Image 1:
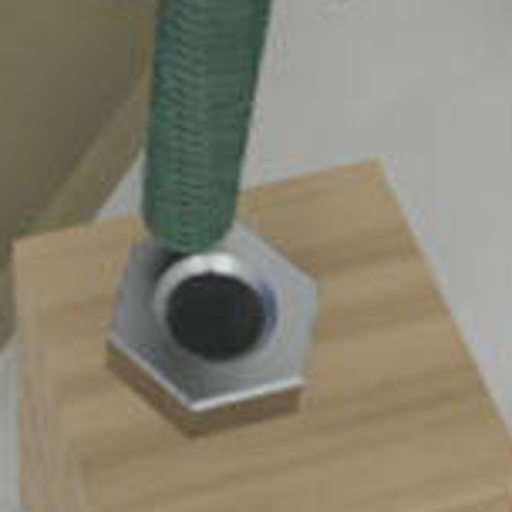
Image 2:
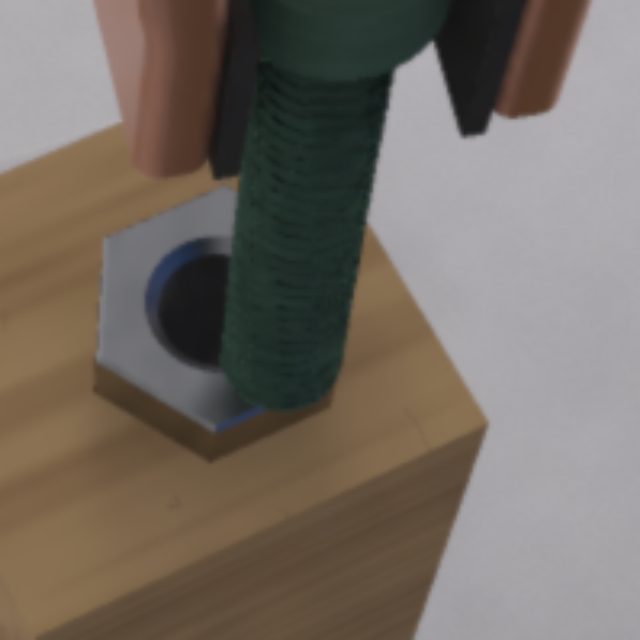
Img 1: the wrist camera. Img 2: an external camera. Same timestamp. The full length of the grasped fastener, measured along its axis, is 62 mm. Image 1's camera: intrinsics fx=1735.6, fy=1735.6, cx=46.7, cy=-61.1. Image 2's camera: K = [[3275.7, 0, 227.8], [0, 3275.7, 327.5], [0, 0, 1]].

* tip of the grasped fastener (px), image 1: [187, 212]
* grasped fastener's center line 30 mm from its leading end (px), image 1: [210, 36]
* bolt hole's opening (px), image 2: [220, 303]
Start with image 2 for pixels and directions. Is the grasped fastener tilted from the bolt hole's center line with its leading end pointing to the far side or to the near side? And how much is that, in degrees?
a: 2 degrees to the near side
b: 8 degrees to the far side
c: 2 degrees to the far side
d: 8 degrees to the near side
a
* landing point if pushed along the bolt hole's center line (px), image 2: [275, 385]
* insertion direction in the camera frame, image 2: [-0.07, 0.43, 0.90]
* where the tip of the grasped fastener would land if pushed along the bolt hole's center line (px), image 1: [184, 239]
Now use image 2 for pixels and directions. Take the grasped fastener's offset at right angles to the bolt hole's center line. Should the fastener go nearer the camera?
No
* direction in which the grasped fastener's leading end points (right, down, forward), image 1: [-0.01, 0.64, 0.77]
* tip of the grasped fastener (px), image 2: [280, 359]
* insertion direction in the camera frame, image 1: [0.00, 0.68, 0.74]
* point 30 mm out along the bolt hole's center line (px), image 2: [247, 127]
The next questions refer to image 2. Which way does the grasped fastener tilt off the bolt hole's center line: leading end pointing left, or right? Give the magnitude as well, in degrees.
right, 1 degree
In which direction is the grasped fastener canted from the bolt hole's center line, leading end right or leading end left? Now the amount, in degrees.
right, 1 degree
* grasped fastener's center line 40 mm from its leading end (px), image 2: [318, 92]
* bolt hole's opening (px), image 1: [215, 308]
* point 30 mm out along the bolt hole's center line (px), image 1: [239, 130]
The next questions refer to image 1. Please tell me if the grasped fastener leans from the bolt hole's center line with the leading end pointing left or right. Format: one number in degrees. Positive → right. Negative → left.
-1
